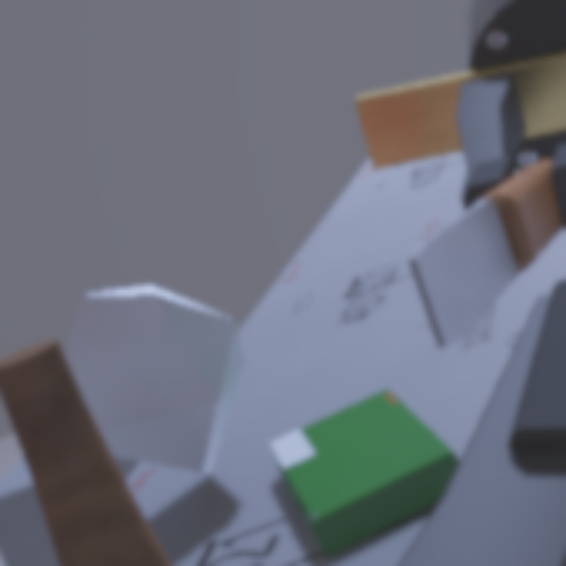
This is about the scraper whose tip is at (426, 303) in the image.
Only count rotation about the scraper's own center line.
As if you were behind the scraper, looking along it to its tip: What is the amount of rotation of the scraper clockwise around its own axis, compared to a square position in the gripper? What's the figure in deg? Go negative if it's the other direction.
7

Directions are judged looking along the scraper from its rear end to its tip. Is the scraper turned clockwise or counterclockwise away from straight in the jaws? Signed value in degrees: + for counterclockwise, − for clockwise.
-7

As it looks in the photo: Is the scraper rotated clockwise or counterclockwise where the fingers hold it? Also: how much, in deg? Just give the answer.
counterclockwise, 7 degrees
